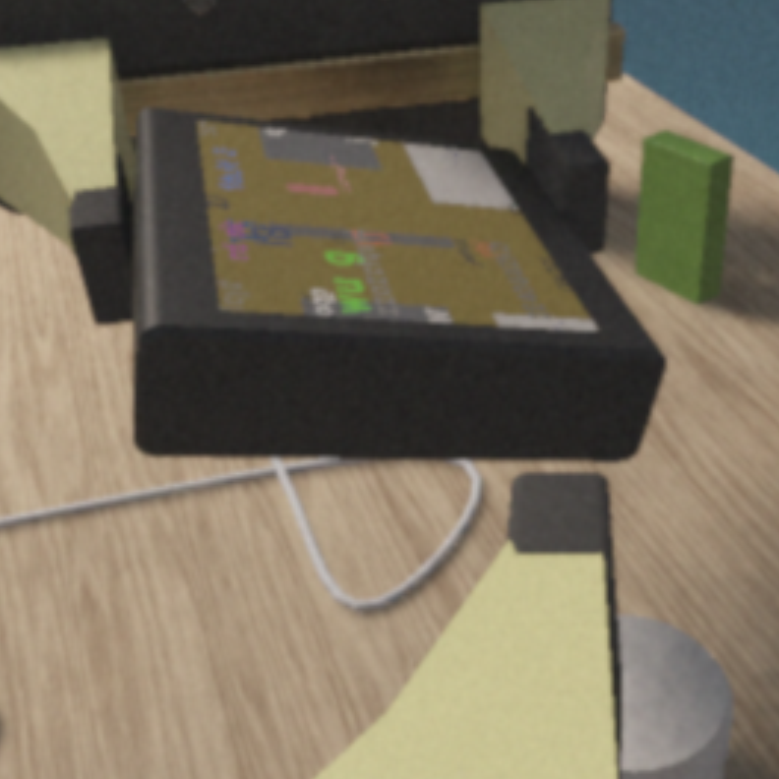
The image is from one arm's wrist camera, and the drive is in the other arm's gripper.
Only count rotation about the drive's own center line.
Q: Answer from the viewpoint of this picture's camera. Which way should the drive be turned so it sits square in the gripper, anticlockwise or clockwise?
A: Anticlockwise

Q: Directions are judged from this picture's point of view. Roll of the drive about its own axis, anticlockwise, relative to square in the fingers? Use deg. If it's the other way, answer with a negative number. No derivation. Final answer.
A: -14

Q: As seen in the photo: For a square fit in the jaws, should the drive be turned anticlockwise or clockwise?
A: Anticlockwise
